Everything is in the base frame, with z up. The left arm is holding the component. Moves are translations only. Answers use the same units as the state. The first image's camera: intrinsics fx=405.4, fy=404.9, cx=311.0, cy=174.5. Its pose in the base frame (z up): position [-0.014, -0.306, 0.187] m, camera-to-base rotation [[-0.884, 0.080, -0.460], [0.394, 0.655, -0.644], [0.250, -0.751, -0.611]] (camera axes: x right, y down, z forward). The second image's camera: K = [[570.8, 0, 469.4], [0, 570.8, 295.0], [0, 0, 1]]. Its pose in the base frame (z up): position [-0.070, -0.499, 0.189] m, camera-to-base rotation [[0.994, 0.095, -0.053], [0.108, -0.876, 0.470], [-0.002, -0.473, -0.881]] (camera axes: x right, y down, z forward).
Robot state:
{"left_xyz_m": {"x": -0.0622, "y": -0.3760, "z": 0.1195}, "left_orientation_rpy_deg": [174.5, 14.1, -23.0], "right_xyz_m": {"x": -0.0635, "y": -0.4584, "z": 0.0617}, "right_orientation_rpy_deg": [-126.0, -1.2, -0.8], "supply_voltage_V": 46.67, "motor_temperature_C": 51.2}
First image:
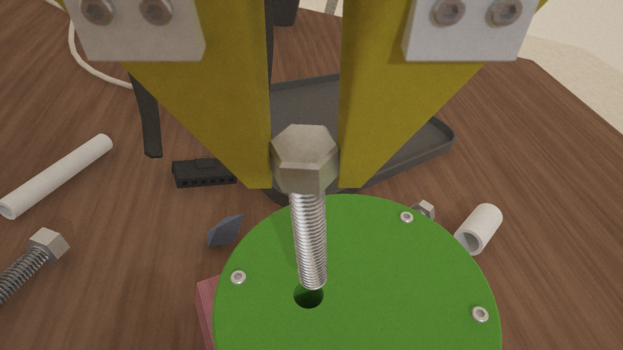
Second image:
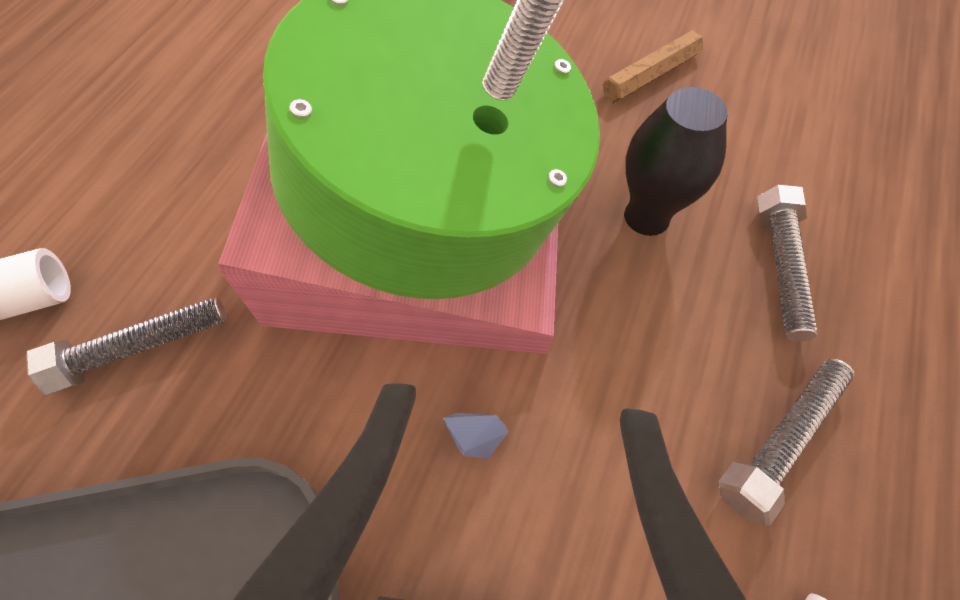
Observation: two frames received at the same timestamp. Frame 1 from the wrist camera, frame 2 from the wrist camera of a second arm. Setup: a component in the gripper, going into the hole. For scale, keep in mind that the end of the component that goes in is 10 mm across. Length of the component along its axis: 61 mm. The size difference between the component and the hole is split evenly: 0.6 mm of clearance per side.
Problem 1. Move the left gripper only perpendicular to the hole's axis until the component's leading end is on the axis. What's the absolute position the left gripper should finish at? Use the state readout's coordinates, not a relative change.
{"x": -0.0609, "y": -0.3766, "z": 0.1191}
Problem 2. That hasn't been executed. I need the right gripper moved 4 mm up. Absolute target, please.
{"x": -0.0635, "y": -0.4584, "z": 0.0657}
